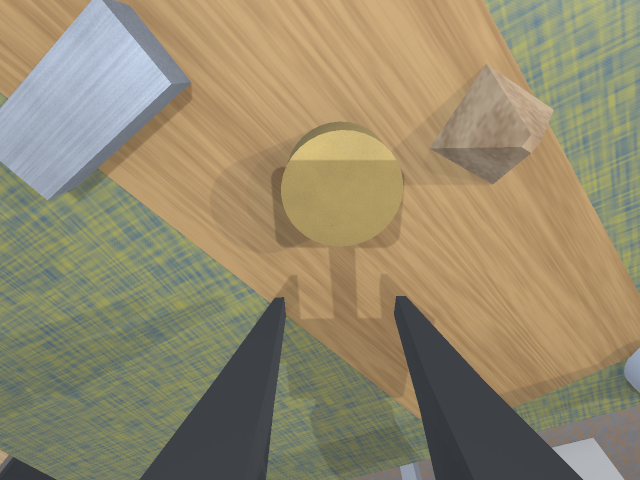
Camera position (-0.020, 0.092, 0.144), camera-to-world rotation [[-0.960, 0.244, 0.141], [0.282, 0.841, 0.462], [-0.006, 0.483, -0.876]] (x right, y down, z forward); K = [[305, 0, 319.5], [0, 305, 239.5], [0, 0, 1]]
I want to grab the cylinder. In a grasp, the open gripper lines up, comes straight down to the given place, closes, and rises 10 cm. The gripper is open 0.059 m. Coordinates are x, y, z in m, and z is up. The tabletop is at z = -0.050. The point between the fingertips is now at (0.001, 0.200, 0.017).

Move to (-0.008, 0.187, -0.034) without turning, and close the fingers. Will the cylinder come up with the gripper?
No

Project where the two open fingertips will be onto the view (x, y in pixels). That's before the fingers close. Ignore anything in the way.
(298, 235) and (388, 234)
